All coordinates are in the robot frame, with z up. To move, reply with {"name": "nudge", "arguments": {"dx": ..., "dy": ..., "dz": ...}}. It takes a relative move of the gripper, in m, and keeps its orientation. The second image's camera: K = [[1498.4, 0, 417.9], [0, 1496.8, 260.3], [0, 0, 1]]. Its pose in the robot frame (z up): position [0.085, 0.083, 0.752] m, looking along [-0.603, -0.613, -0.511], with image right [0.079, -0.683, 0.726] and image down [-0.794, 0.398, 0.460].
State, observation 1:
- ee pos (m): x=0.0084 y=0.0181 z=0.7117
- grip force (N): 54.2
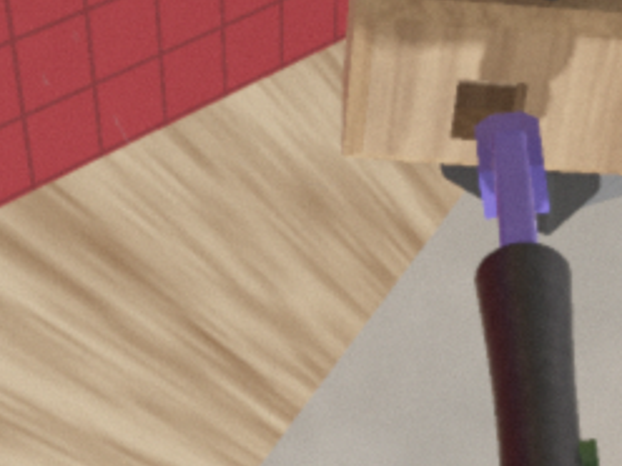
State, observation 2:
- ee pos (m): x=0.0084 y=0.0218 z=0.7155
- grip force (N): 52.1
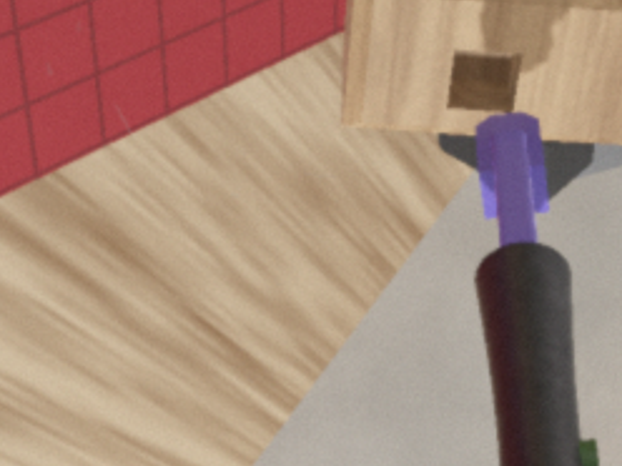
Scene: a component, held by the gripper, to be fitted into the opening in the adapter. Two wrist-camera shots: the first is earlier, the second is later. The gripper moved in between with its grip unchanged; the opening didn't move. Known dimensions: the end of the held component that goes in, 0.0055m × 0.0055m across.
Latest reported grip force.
52.1 N
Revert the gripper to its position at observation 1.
{"name": "nudge", "arguments": {"dx": 0.0000, "dy": -0.0037, "dz": -0.0038}}
